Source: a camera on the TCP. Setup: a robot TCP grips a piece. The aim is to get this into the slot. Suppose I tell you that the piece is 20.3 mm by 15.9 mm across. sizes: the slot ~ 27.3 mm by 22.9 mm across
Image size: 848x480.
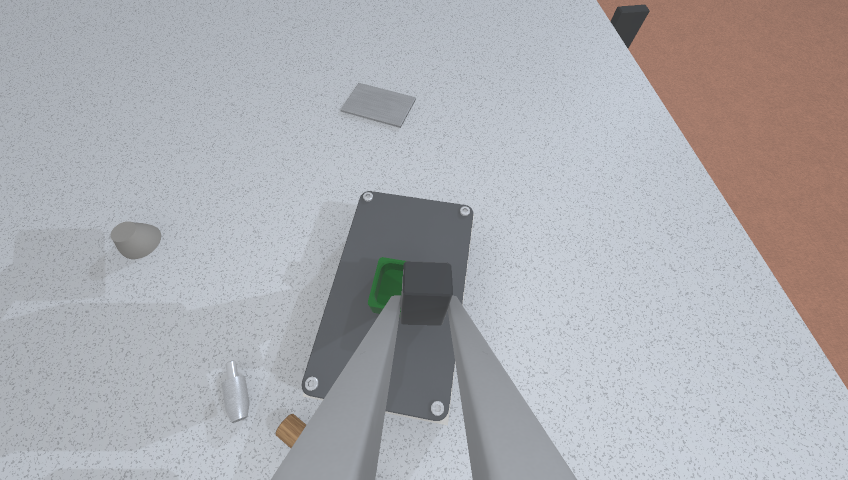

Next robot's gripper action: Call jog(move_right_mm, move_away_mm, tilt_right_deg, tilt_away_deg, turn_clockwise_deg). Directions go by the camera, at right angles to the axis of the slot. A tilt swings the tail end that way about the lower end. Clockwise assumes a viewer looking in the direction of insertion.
jog(-7.9, 14.9, -6, -9, 10)

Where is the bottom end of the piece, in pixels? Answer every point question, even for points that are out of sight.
(421, 310)

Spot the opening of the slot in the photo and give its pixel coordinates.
(403, 285)

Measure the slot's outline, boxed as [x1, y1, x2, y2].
[372, 260, 432, 311]

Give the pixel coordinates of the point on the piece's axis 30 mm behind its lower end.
(427, 279)

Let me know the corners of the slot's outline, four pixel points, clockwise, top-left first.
(382, 260), (432, 269), (425, 311), (372, 302)

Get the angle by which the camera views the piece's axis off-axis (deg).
25 degrees

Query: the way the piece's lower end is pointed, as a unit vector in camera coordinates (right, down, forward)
[-0.09, 0.59, 0.80]

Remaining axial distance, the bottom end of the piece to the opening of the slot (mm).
3.8 mm

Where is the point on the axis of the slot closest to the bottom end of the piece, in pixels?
(402, 282)

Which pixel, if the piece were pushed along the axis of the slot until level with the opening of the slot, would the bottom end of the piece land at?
(421, 312)
